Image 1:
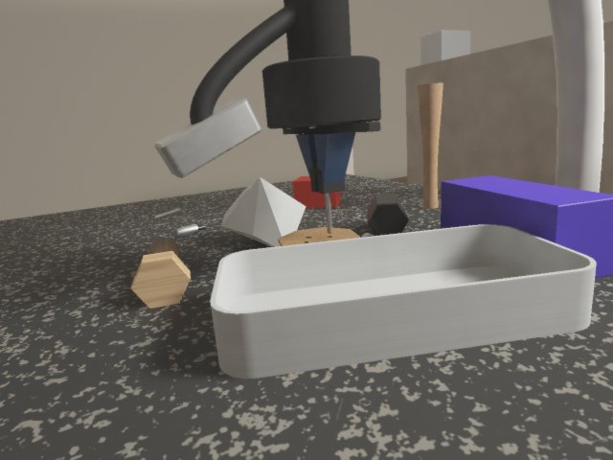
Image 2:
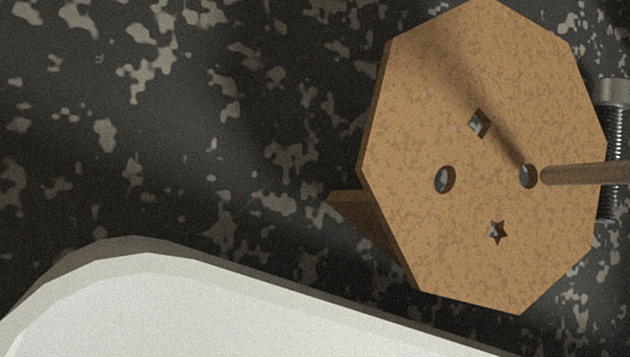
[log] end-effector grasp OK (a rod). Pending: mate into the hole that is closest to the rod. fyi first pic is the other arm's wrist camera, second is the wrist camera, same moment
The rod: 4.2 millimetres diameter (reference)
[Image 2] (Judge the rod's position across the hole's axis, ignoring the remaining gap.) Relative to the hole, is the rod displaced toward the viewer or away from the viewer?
Away from the viewer
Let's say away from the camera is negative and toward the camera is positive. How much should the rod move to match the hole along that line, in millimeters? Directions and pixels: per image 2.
+0.8 mm
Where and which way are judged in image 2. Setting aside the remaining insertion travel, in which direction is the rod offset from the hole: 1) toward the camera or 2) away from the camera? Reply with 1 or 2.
2
